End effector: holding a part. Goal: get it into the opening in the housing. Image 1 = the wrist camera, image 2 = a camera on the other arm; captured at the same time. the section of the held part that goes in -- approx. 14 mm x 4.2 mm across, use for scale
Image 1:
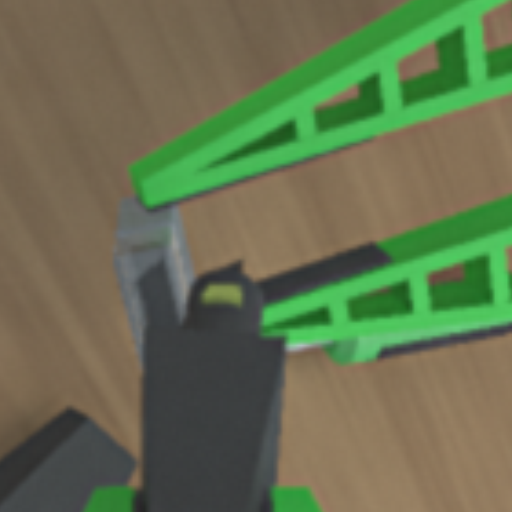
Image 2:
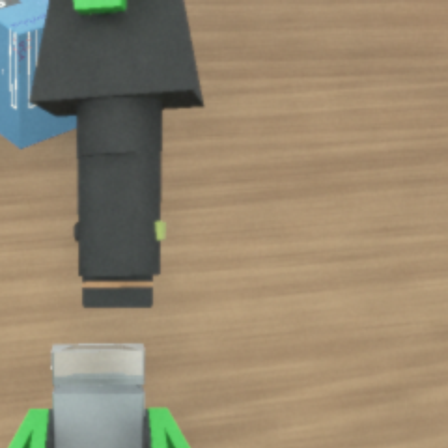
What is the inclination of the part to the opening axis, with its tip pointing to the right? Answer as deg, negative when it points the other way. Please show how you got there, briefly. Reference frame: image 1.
Tip at (226, 301)
50 mm back along its center line: (203, 500)
If it were straight, that would be at (232, 494)
The difference has a component of 29.1 px to the left
At about 8.82 px/mm, that's 29.1 / 8.82 = 3.3 mm
Its back end leans asin(3.3 / 50) = 4° that way, so its tip points to the right
Answer: 4

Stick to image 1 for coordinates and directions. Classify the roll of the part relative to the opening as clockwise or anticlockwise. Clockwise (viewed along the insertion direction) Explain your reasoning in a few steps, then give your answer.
Across its tip, its midline runs from (212, 300) to (240, 302)
Matched to the opening, that would run from (212, 303) to (240, 298)
So it's rolled about 14° clockwise
Answer: clockwise

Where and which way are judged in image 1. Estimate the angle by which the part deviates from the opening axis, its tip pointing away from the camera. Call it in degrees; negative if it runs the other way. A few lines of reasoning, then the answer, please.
Tip at (226, 301)
50 mm back along its center line: (203, 500)
If it were straight, that would be at (232, 494)
The difference has a component of 7.4 px further from the camera
At about 7.43 px/mm, that's 7.4 / 7.43 = 1.0 mm
Its back end leans asin(1.0 / 50) = 1° that way, so its tip points nearer to the camera
Answer: -1

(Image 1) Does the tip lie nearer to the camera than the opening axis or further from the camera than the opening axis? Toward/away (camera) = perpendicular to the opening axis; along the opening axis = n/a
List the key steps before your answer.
Image 1: tip at (226, 301), opening at (157, 312)
Image 2: tip at (119, 307), opening at (98, 347)
Let g be the gap along the axis, d the offset away from image 1's camera, and s the offset to the right in image 1
s ≈ 9.9 mm
In image 1 it looks -2.1 mm out along the axis: 0.44 g + 0.9 d - 0.05 s = -2.1
In image 2 it looks 7.8 mm out along the axis: 0.98 g + 0.04 d - 0.18 s = 7.8
Solving: g = 10.1 mm, d = -6.7 mm
Answer: nearer
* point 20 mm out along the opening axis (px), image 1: (154, 377)
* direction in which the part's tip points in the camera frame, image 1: [0.07, -0.60, 0.79]
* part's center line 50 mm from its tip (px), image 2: (118, 28)
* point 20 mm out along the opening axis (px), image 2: (97, 251)
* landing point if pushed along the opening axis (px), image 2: (119, 357)
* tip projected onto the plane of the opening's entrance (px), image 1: (225, 271)

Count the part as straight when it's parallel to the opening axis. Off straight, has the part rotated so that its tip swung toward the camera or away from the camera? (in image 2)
Toward the camera

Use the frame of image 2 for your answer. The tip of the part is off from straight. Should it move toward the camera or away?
away
